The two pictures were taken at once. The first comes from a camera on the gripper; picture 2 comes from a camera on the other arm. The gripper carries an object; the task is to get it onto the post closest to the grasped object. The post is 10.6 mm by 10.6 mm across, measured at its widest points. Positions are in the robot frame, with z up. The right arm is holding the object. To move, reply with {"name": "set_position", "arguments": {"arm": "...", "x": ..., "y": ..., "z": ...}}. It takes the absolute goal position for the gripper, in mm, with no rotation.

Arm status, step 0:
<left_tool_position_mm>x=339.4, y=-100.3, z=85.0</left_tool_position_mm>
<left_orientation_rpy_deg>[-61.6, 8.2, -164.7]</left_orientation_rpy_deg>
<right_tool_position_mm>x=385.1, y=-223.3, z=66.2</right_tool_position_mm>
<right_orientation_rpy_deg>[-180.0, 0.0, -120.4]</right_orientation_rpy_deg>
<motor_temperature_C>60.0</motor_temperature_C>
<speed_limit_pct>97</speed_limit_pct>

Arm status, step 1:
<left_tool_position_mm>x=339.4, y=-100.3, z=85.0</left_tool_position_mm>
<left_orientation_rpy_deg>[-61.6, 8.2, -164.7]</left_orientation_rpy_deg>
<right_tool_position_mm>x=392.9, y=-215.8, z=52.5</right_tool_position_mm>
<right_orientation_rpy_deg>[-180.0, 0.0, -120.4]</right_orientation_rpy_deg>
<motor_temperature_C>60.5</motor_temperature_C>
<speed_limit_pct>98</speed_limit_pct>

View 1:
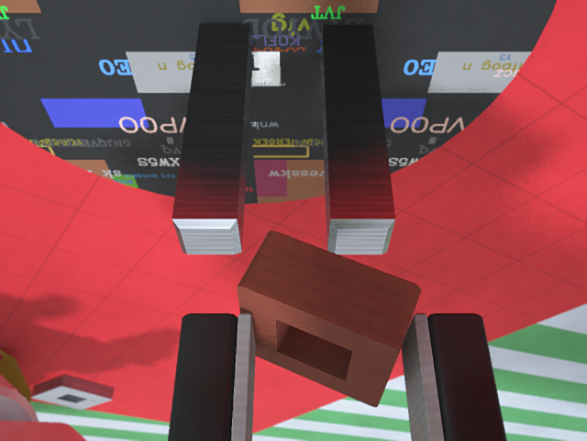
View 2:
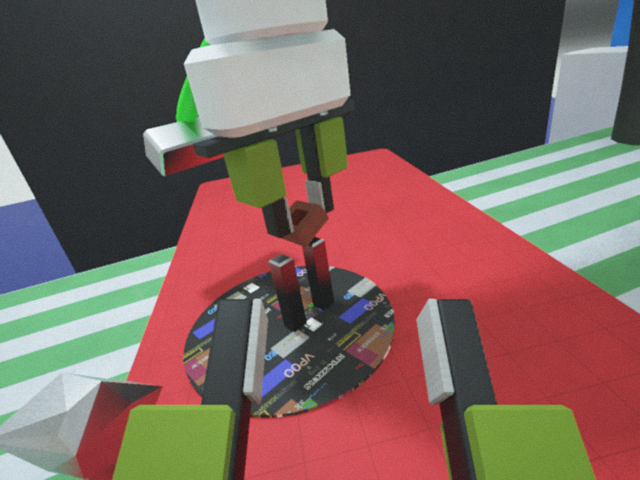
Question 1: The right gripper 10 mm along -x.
{"name": "set_position", "arguments": {"arm": "right", "x": 382.9, "y": -215.8, "z": 52.5}}

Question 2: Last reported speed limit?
98%
